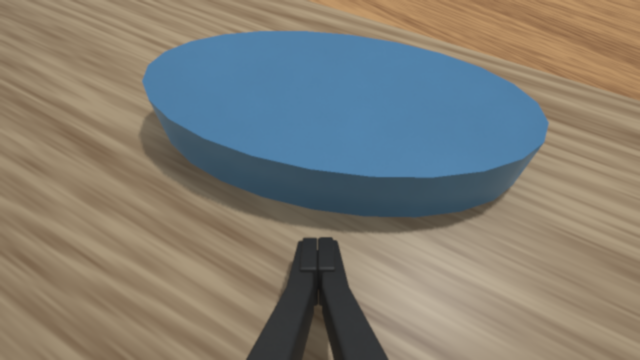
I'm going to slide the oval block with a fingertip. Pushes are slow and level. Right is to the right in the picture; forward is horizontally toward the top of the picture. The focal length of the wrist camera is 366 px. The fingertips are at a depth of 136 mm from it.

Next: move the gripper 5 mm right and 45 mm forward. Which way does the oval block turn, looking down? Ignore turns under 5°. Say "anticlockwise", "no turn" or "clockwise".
no turn

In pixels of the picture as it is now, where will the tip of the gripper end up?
(329, 160)

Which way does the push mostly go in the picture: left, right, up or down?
up

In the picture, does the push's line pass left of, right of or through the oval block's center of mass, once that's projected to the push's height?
Through it

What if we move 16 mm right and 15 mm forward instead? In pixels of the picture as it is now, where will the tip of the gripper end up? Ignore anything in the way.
(358, 219)

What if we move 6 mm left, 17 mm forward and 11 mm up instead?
(300, 199)
